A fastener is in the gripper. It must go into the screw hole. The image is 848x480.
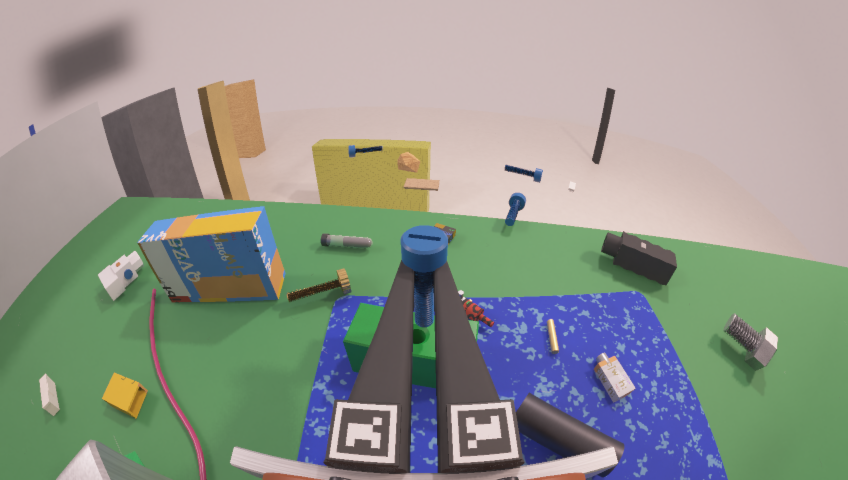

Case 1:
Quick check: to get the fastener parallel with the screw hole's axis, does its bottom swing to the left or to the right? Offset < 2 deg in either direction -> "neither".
neither
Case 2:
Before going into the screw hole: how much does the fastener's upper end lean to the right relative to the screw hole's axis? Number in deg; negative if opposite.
-1
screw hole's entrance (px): (416, 334)
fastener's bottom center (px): (424, 320)
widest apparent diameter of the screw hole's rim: 19 px
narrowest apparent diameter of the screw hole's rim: 15 px
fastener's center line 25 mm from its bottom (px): (424, 286)
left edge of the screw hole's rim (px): (406, 334)
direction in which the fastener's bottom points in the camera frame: [0.00, 0.80, 0.60]
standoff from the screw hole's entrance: 11.4 mm
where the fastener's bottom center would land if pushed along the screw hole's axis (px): (423, 333)
